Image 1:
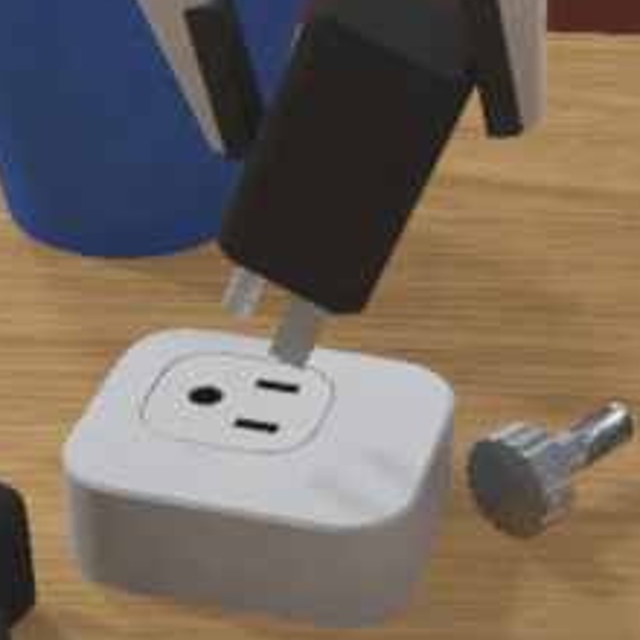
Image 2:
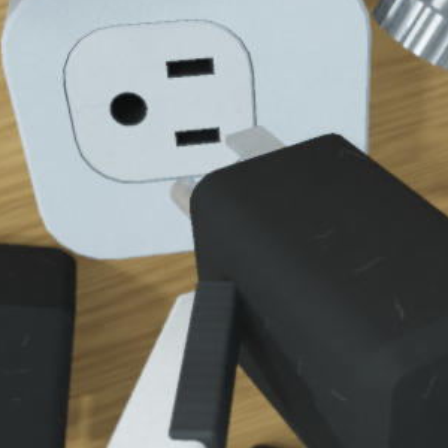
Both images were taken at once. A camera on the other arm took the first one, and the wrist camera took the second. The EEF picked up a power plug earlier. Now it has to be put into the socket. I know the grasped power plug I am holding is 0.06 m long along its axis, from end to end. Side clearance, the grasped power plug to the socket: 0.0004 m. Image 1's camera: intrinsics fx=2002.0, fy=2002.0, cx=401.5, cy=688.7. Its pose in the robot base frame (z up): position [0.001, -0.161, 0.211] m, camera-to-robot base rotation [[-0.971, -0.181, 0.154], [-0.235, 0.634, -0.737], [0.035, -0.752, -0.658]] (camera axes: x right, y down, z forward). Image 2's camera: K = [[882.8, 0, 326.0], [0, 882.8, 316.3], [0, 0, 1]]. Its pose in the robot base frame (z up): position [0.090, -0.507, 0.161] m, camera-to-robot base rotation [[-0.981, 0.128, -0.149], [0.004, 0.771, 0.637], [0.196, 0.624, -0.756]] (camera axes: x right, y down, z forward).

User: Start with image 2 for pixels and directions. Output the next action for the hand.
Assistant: Tilt the power plug's rear end 22° to the left and 3° toward the viewer, pivoting on its leading end. Shift the power plug 6.5 mm to the left and 4.5 mm toward the viewer. Then push it straight in.
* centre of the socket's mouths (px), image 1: (238, 401)
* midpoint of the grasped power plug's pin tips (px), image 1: (267, 326)
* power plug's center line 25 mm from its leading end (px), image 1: (322, 207)
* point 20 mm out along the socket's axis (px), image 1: (236, 298)
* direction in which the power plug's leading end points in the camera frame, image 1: [-0.39, 0.62, 0.69]
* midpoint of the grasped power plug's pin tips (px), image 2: (216, 178)
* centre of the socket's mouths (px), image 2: (163, 106)
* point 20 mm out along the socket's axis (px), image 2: (171, 164)
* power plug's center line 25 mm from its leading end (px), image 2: (299, 259)
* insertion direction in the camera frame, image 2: [-0.20, -0.62, 0.76]
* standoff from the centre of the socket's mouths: 18.3 mm
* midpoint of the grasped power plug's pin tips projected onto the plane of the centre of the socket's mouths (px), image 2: (205, 124)
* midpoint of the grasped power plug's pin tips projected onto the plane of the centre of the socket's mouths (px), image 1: (268, 420)

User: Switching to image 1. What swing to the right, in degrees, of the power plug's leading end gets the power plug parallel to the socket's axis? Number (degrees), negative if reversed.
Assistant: 20

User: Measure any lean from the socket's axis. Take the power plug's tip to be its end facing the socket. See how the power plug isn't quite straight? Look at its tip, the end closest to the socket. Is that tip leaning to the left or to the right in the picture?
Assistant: Left
